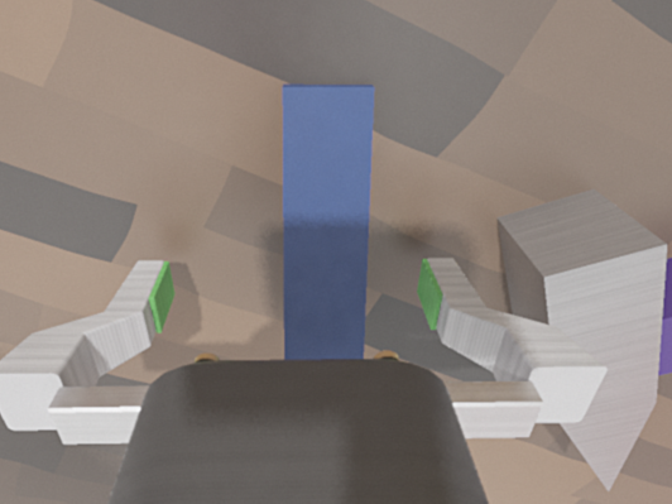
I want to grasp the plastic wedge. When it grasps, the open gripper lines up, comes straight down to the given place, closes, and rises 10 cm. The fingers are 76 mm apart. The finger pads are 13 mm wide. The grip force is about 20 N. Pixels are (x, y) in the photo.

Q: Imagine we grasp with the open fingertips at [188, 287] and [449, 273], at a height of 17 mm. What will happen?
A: It's held firmly, and lifts cleanly.
